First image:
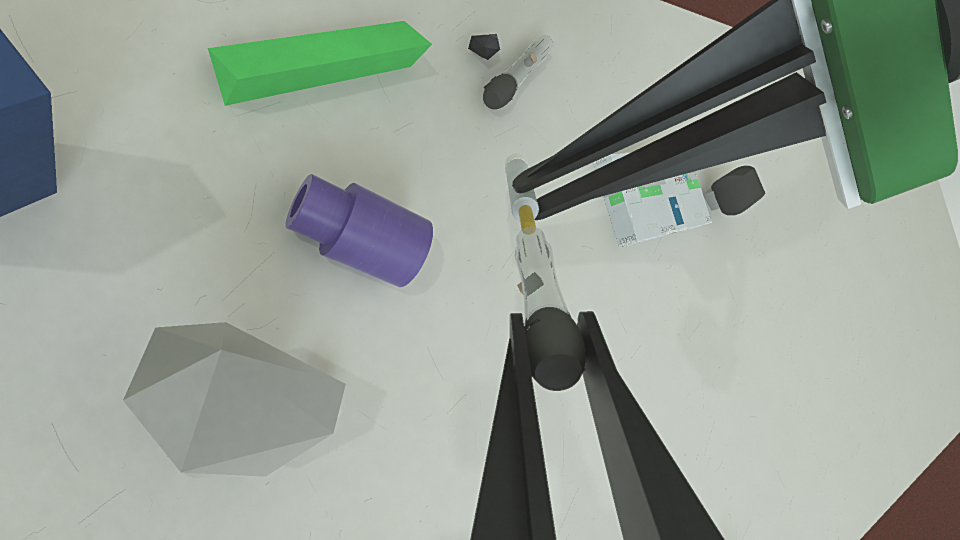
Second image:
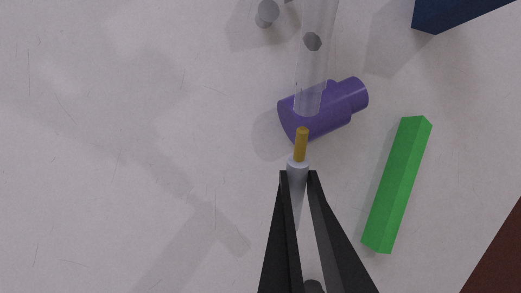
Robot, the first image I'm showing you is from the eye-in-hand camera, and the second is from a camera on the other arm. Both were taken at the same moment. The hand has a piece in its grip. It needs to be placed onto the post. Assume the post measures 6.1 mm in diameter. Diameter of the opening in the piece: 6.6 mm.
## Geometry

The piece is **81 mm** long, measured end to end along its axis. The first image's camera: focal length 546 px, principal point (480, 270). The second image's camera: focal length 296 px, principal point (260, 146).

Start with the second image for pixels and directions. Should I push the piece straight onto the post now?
Yes. It's lined up and straight, so slide it straight on.
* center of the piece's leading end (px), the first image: (530, 239)
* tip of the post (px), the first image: (529, 229)
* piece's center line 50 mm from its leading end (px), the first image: (545, 309)
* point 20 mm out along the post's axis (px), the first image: (533, 251)
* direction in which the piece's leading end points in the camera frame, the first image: [-0.01, -0.49, 0.87]
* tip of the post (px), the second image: (303, 128)
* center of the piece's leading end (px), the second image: (305, 110)
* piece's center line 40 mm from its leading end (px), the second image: (318, 19)
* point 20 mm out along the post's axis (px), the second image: (308, 91)
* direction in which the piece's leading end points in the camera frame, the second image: [-0.02, 0.79, 0.61]
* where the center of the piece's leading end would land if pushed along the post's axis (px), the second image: (303, 128)
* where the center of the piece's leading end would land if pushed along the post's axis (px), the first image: (528, 229)
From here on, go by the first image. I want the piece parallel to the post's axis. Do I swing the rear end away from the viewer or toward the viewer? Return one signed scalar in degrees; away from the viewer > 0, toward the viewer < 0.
0
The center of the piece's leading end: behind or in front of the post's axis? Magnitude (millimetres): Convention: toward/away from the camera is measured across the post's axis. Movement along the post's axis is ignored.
0 mm
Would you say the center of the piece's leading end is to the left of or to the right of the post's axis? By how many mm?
0 mm
